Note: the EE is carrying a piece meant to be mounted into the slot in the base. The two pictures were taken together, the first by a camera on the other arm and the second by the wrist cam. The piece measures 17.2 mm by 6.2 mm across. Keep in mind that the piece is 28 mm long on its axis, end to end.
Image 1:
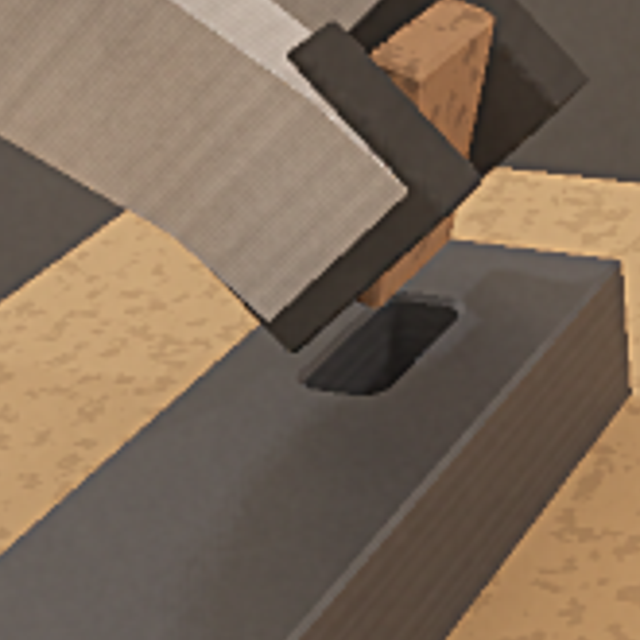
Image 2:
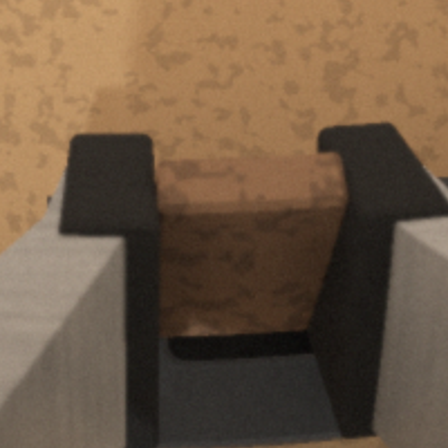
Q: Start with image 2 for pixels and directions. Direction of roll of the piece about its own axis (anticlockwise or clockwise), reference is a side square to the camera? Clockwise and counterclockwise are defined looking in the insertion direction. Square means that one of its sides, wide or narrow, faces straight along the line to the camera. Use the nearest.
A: anticlockwise
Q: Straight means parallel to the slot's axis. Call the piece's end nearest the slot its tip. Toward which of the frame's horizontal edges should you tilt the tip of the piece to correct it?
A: Toward the top edge
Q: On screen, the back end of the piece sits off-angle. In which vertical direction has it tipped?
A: Up
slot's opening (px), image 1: (383, 341)
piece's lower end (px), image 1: (390, 265)
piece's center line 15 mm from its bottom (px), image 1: (412, 144)
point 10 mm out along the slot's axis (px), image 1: (372, 256)
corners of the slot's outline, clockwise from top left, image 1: (294, 382), (388, 292), (465, 302), (377, 395)
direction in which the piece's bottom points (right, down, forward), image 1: [-0.23, 0.83, 0.51]
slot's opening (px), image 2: (253, 320)
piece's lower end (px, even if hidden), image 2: (229, 313)
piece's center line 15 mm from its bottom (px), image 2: (241, 249)
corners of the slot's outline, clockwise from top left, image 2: (166, 287), (335, 278), (341, 350), (168, 361)
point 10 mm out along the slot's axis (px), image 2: (263, 306)
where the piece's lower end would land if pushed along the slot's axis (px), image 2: (224, 323)
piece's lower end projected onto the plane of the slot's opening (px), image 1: (397, 325)
